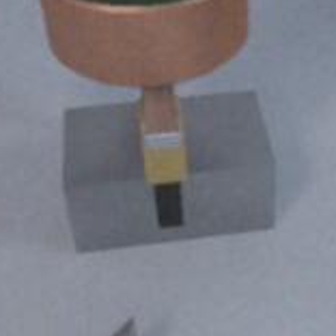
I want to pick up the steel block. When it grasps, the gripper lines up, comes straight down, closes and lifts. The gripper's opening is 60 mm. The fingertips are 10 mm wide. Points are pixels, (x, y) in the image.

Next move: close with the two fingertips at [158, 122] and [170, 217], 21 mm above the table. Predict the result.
It's held firmly, and lifts cleanly.
